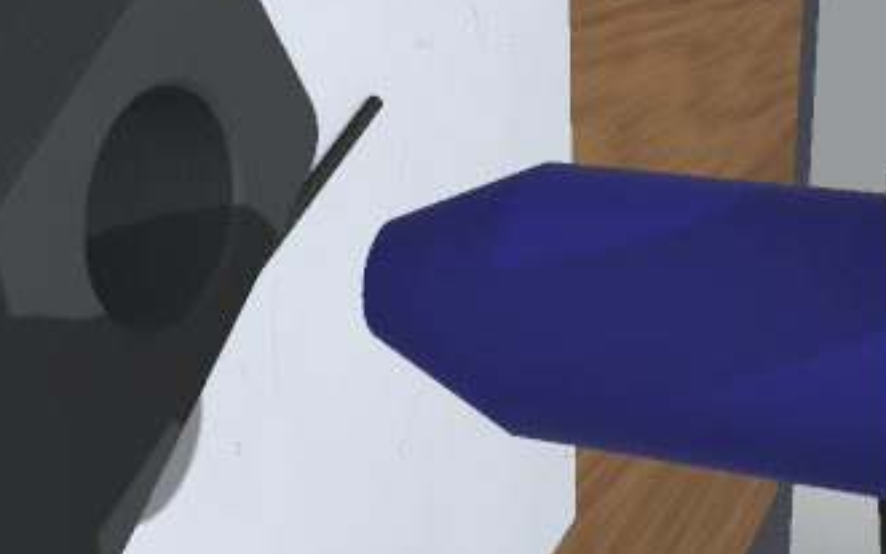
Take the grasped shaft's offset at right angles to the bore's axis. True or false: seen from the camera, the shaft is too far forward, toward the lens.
True

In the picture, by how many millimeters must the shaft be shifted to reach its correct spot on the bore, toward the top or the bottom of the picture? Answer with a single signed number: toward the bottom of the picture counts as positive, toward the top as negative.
-4.7 mm

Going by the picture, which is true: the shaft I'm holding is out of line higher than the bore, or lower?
lower

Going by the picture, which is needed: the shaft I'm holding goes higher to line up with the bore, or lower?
higher
